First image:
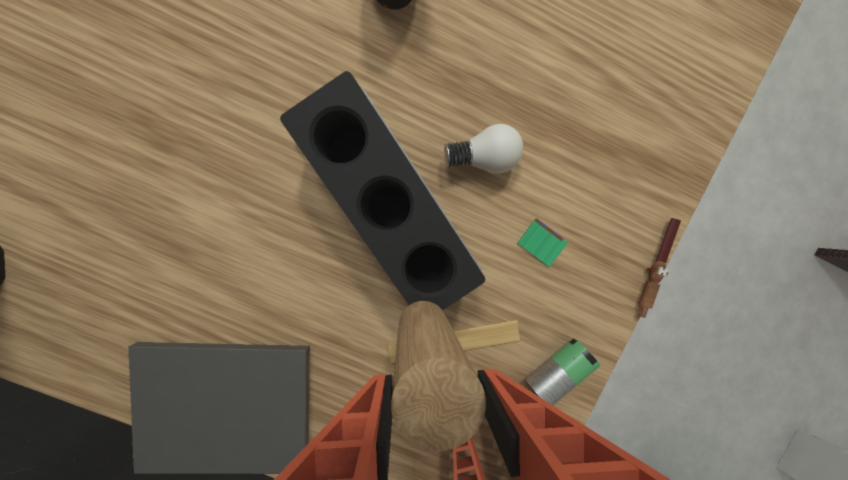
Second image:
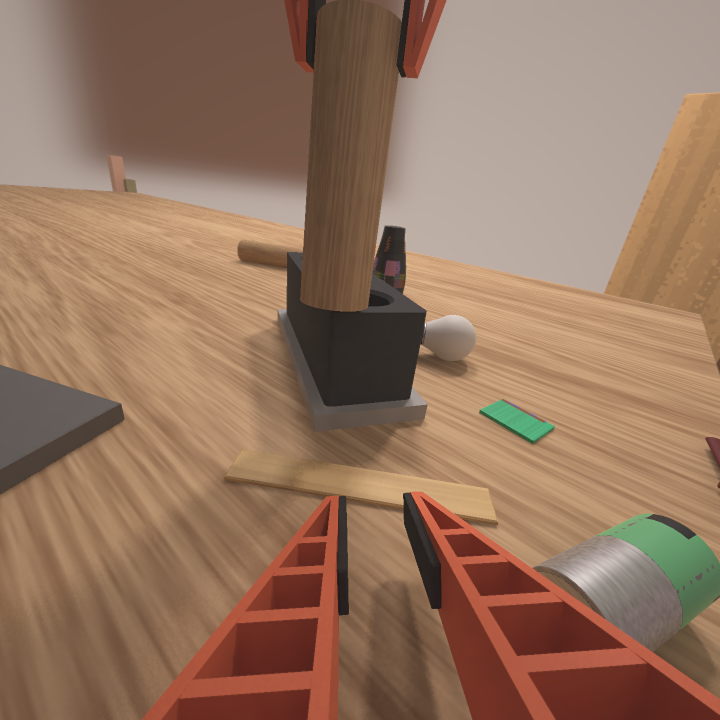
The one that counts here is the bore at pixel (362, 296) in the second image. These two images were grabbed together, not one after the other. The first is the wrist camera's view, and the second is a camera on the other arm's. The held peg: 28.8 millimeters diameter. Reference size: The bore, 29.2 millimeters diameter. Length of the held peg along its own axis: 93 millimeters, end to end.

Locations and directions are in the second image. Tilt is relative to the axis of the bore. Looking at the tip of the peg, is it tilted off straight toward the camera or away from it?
Toward
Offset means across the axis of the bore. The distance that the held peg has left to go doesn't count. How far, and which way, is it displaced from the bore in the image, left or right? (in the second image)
12.5 mm left
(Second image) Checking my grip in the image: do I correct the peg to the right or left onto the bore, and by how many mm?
Right, 12.5 mm
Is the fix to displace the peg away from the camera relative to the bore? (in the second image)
Yes
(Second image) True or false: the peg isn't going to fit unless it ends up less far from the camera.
False
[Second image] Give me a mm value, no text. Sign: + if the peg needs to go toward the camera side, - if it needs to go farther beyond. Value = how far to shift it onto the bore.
-30.0
